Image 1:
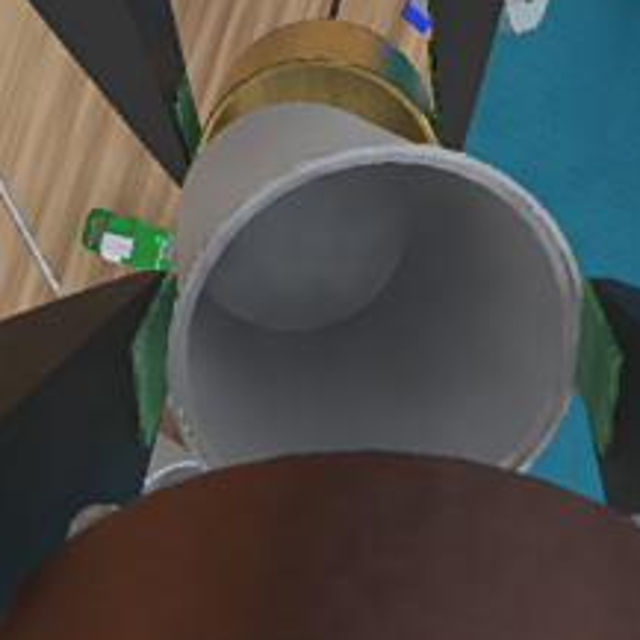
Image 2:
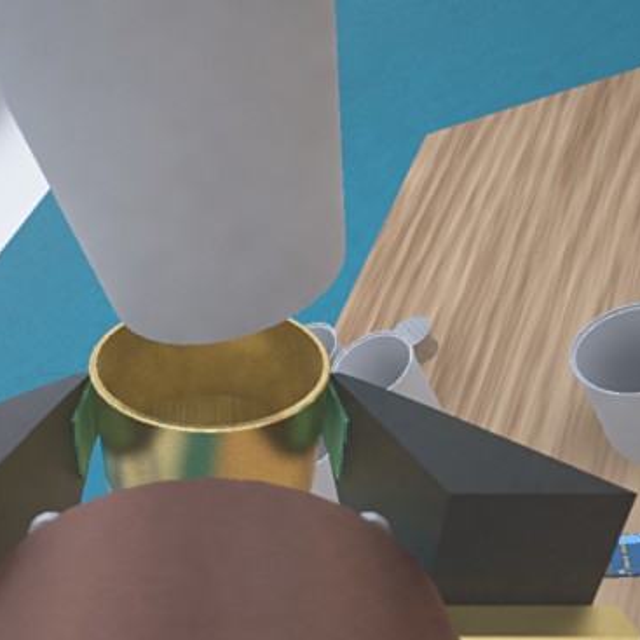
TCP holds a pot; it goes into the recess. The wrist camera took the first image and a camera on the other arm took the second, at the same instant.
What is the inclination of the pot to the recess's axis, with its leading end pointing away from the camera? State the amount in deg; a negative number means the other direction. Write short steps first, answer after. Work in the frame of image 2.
If it were straight, the pot would be seen about 67° from end-on
It's seen about 59° from end-on
Its rear end leans 67 - 59 = 8° towards the camera, so its leading end points away from the camera
=> 8
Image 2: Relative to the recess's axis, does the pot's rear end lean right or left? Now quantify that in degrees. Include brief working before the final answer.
Leading end at x=225, y=266
30 mm back along its center line: x=182, y=111
If it were straight, that would be at x=227, y=98
The difference has a component of 44.9 px left
At about 5.99 px/mm, that's 44.9 / 5.99 = 7.5 mm
Its rear end leans asin(7.5 / 30) = 14° that way, so its leading end points right
=> left, 14°
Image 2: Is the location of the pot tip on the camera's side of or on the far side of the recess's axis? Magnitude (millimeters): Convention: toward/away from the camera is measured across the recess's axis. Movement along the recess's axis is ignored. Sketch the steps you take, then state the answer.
Image 2: leading end at x=225, y=266, recess at x=209, y=355
Image 1: leading end at x=298, y=222, recess at x=318, y=181
Let g be the gap along the axis, d the offset away from image 2's camera, and s the offset to the right in image 2
s ≈ 3.0 mm
In image 2 it looks 17.7 mm out along the axis: 0.85 g + 0.53 d - 0.01 s = 17.7
In image 1 it looks 8.6 mm out along the axis: 0.39 g + 0.89 d + 0.23 s = 8.6
Solving: g = 21.1 mm, d = -0.3 mm
=> camera's side, 0.3 mm
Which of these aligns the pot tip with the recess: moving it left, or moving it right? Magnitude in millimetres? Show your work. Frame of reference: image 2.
Leading end at x=225, y=266, recess at x=209, y=355
Gap along the axis ≈ 21.0 mm
Pushed straight in, it lands at x=223, y=356
Its miss has a component of 13.7 px right
Scale that way ≈ 4.5 px/mm
Offset = 13.7 / 4.5 = 3.0 mm
=> left, 3.0 mm
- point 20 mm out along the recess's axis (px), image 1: x=313, y=220
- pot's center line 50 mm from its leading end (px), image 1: x=351, y=306
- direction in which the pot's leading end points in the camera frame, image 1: [-0.22, -0.37, 0.90]
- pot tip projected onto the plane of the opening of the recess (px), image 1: x=304, y=181
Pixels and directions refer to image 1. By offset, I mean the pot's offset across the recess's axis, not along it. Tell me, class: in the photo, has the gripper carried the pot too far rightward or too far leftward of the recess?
It has carried it too far leftward.
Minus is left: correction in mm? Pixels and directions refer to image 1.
3.0 mm
